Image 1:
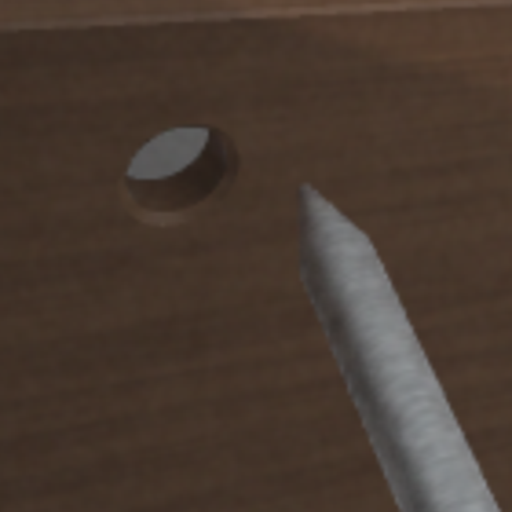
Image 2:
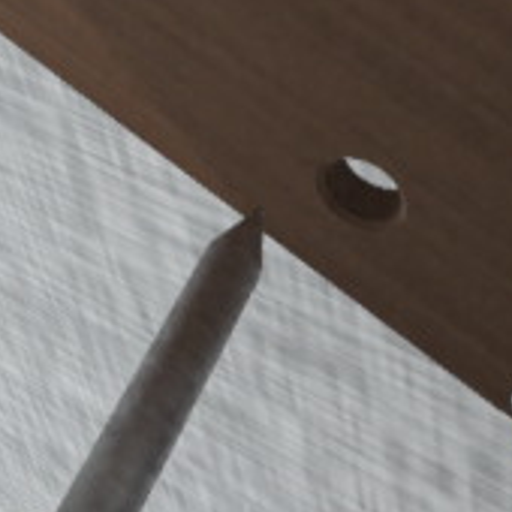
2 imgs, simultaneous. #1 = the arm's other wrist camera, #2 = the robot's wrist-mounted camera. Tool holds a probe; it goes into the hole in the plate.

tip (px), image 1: (303, 188)
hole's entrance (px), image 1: (180, 175)
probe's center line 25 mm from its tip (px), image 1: (431, 470)
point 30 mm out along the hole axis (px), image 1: (332, 457)
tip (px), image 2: (260, 211)
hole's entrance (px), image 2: (360, 194)
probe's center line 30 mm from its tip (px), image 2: (123, 466)
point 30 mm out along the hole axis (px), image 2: (215, 463)
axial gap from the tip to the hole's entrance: 6 mm
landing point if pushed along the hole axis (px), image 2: (289, 163)
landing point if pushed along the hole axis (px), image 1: (272, 139)

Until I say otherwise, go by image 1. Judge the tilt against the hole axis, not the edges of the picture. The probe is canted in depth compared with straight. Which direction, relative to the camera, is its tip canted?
Toward the camera

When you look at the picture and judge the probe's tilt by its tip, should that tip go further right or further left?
The tip should go further left.

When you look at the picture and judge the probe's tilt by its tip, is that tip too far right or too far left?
The tip is too far right.

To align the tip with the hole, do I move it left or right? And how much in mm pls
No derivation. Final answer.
left, 6 mm
